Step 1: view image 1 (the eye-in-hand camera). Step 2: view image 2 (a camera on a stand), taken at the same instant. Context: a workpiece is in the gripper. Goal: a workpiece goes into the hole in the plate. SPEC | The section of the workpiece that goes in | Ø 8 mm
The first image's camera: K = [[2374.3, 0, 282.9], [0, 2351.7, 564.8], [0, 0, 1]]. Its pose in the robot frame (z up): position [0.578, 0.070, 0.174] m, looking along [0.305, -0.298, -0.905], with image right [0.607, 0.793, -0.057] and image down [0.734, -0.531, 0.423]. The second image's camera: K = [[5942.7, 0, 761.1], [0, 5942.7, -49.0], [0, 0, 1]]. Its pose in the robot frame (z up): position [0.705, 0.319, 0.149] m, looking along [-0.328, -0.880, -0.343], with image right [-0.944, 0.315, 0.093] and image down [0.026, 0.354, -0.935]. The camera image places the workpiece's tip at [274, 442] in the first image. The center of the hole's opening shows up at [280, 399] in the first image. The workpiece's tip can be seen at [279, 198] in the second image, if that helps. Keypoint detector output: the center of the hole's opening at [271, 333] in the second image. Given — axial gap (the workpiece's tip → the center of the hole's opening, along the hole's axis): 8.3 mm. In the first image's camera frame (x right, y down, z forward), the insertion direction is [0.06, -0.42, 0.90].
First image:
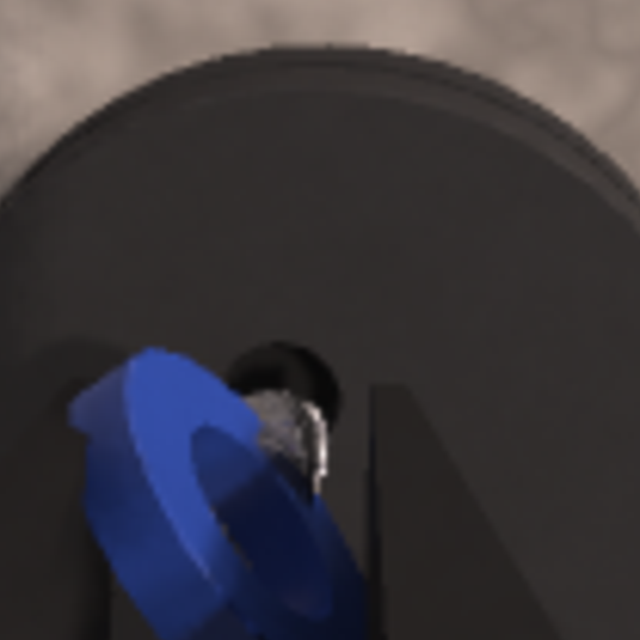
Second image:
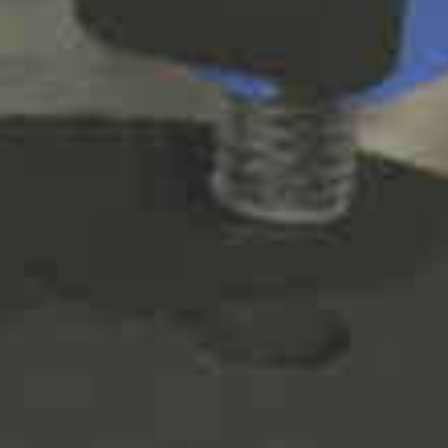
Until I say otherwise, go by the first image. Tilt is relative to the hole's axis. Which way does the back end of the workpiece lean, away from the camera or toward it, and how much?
Toward the camera, 2 degrees.

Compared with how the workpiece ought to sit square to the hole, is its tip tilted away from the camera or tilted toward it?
Away from the camera

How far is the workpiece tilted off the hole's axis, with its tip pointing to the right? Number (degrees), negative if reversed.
+5

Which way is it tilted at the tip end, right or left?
right
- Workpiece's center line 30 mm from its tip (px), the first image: [202, 608]
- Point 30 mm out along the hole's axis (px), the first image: [251, 573]
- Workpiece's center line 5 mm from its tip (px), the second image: [292, 114]
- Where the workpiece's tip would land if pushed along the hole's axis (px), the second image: [269, 334]
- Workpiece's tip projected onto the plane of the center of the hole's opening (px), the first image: [281, 400]

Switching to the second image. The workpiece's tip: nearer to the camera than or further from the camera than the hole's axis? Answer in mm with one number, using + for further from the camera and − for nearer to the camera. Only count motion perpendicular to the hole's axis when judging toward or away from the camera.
0

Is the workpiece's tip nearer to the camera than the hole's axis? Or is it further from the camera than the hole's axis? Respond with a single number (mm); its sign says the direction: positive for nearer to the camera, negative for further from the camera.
0

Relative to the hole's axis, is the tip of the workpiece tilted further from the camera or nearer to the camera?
Nearer
